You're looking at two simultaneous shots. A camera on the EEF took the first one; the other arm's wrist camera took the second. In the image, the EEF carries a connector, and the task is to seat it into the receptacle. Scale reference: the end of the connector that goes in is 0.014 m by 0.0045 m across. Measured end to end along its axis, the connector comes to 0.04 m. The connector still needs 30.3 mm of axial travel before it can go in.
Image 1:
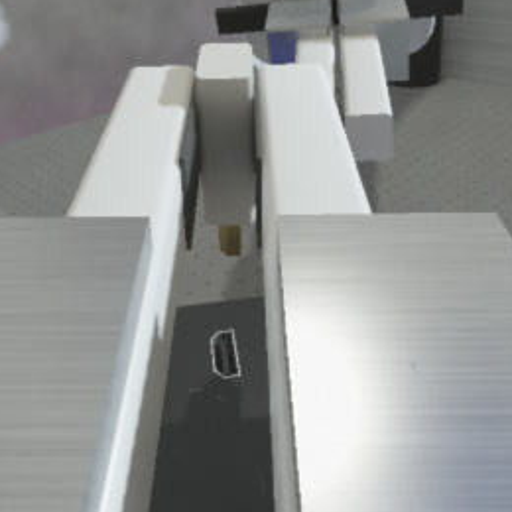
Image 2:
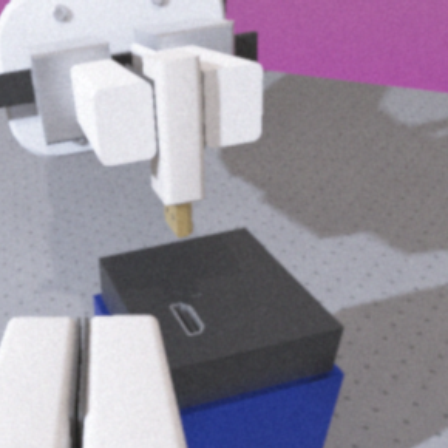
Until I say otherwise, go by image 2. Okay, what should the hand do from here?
Tilt the connector's rear end 5 deg right and 8 deg toward the camera, pivoting on its lower end. Twist it 8 deg counterclockwise, as seen from its rear end. Move the connector 3.2 mm right and 1.3 mm away from the camera. Then push it straight in.
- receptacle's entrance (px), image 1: (224, 353)
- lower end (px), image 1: (230, 235)
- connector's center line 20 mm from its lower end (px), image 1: (228, 154)
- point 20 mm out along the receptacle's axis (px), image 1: (218, 278)
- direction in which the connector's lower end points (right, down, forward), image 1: [0.02, 0.89, 0.46]
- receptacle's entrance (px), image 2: (188, 318)
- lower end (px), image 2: (179, 227)
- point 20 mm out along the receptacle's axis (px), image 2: (190, 259)
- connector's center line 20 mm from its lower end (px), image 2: (175, 148)
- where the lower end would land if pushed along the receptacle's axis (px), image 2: (177, 320)
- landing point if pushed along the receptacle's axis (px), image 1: (239, 351)
